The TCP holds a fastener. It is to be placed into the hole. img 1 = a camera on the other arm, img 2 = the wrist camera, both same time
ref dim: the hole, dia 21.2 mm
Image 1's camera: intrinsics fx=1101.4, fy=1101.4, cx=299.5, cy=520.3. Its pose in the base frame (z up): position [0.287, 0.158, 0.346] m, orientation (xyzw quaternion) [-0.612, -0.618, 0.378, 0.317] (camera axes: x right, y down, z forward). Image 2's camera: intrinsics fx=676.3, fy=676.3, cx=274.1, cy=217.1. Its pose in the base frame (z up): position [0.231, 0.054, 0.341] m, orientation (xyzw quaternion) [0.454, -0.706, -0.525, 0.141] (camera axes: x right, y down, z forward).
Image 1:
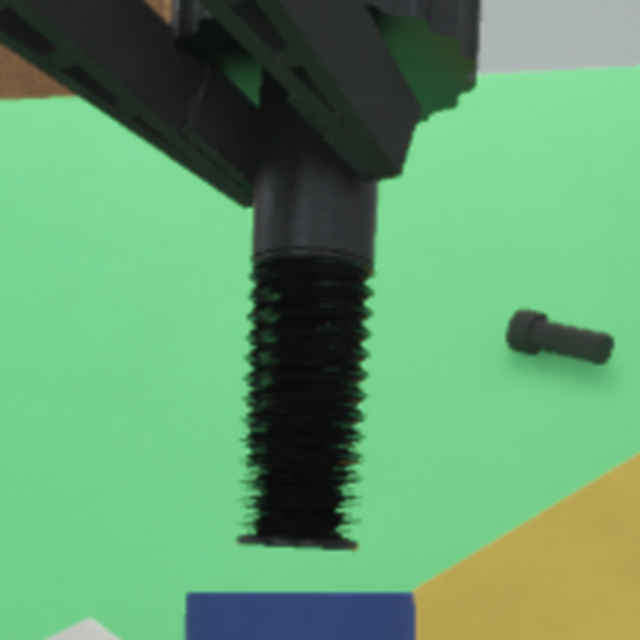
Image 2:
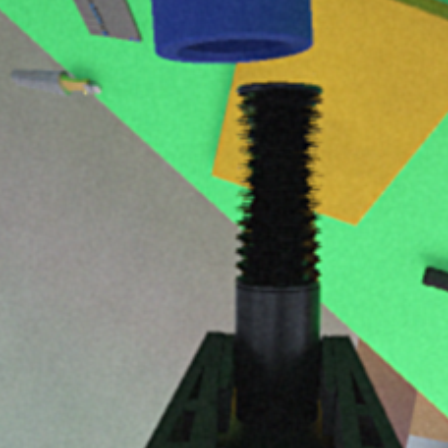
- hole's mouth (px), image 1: [300, 592]
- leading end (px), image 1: [296, 548]
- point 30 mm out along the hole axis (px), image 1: [300, 383]
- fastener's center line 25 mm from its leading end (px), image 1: [305, 386]
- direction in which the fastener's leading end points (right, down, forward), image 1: [-0.06, 1.00, -0.02]
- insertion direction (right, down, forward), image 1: [0.00, 1.00, -0.06]
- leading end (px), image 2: [279, 87]
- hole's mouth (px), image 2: [234, 51]
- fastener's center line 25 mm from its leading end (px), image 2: [278, 200]
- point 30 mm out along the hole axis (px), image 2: [243, 196]
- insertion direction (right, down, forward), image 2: [-0.06, -1.00, -0.07]
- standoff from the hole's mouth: 0.007 m
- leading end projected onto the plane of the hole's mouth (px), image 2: [278, 55]
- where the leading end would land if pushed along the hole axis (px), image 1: [296, 592]
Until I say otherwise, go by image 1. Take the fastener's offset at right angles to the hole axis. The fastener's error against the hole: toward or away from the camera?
Away
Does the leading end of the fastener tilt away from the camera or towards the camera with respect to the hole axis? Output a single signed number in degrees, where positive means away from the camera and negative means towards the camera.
2
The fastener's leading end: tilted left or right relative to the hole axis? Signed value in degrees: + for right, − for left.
-3
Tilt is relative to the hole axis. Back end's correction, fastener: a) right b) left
b
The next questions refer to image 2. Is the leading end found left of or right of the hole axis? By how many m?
0.009 m right
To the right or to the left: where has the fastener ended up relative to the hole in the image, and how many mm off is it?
To the right, 9 mm
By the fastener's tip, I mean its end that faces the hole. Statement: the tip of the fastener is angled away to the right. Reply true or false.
true
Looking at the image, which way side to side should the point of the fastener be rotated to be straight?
Left
